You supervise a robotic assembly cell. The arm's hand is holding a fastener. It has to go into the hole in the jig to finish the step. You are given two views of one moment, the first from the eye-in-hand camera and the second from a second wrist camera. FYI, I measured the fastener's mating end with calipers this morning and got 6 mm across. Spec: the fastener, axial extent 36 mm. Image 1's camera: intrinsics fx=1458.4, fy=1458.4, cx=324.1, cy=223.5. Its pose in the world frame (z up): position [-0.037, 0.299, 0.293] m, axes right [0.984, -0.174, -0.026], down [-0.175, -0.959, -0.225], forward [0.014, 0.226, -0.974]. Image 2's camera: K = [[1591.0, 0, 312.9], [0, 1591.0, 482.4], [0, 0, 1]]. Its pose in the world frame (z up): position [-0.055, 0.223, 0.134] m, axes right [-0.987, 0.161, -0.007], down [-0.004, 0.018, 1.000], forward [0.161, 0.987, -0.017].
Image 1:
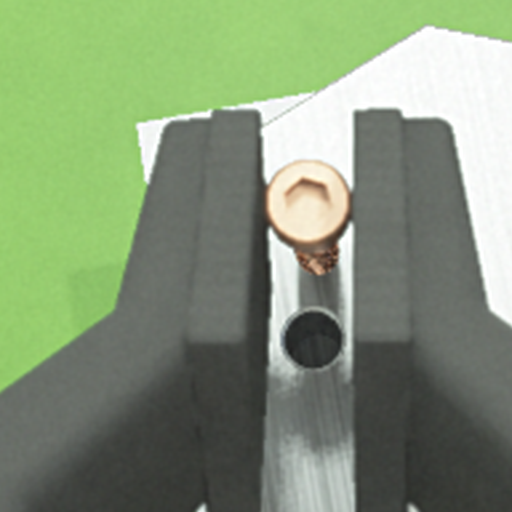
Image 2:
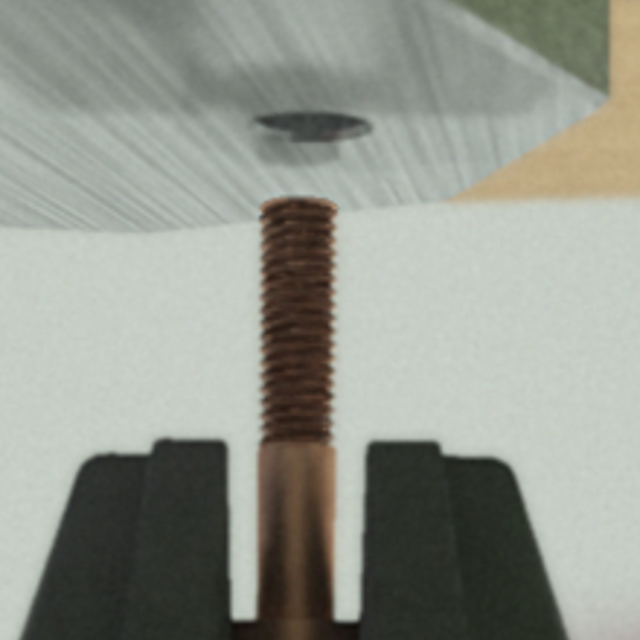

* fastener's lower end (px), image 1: (317, 252)
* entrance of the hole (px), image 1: (313, 339)
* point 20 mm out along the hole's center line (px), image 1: (307, 313)
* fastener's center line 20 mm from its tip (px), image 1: (312, 225)
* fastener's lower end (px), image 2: (298, 205)
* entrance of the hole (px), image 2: (310, 127)
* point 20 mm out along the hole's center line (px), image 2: (307, 428)
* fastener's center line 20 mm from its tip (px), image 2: (296, 477)
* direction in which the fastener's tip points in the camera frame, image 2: [0.01, -1.00, 0.08]
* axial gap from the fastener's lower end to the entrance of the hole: 3 mm
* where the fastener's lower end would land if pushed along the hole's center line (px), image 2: (299, 162)
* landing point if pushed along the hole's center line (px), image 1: (318, 256)

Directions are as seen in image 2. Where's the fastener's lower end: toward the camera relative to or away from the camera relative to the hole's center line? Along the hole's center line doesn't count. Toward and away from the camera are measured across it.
away

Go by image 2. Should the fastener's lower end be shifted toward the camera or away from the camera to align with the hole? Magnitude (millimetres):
11 mm toward

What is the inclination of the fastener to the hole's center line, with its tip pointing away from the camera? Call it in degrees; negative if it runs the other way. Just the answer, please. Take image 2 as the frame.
+3.3
